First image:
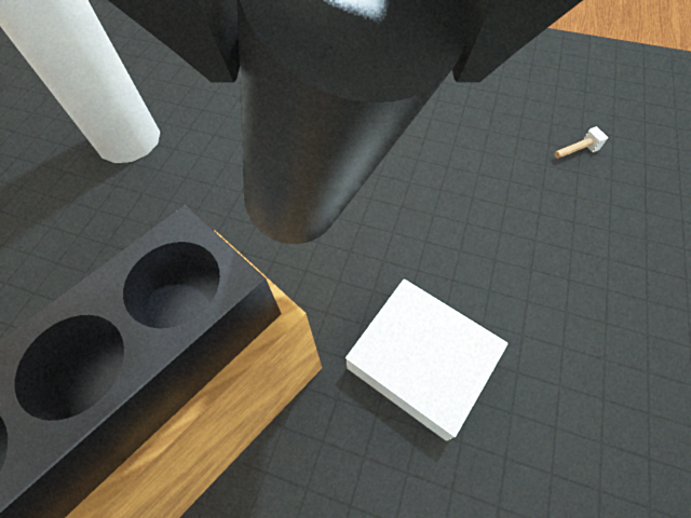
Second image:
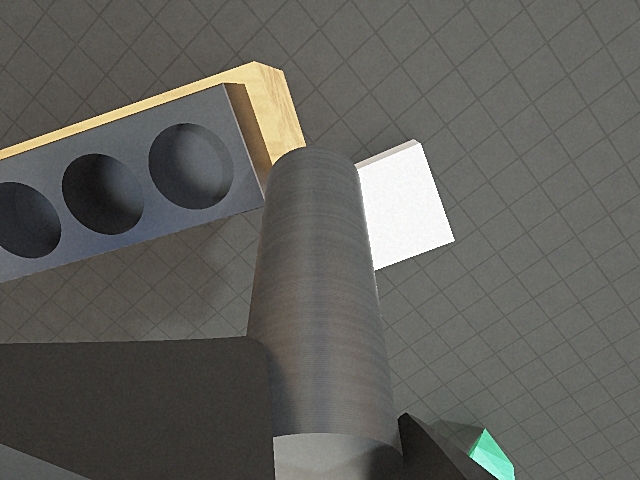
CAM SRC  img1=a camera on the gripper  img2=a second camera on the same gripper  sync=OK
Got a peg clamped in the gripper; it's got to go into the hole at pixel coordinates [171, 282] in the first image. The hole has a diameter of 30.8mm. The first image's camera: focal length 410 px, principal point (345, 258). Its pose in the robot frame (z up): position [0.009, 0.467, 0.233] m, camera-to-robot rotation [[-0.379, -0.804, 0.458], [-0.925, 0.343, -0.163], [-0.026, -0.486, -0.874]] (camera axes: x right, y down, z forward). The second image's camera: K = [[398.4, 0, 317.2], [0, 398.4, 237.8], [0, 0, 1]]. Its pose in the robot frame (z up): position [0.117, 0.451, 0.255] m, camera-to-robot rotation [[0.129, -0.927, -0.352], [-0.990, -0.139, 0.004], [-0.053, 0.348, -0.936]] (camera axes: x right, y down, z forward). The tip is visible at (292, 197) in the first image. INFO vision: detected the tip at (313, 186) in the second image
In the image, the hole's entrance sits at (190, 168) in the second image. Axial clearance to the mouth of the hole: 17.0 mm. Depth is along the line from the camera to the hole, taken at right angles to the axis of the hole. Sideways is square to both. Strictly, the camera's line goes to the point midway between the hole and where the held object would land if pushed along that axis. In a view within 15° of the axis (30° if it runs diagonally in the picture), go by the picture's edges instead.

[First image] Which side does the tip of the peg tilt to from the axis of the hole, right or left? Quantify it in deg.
Left, 3 deg
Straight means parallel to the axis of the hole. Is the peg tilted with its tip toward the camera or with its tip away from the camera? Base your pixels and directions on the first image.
It's tilted 23° with its tip away from the camera.
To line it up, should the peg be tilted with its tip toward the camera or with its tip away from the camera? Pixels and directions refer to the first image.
Tilt it 23° with its tip toward the camera.
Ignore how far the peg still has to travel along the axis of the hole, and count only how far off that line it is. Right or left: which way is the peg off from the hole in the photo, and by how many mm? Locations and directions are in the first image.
Right, 45 mm
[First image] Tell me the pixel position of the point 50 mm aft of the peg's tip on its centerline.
(320, 113)
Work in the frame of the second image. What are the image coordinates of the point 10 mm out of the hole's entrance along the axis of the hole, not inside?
(180, 173)
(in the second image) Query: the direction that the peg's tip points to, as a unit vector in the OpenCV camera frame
[-0.01, -0.69, 0.72]
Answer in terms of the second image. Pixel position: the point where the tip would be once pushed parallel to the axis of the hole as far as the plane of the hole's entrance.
(316, 175)
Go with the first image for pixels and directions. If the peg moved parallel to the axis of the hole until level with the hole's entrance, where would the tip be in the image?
(299, 228)
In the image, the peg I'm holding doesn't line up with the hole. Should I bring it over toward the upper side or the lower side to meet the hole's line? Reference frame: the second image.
upper
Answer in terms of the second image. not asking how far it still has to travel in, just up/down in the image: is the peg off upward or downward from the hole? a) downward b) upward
a
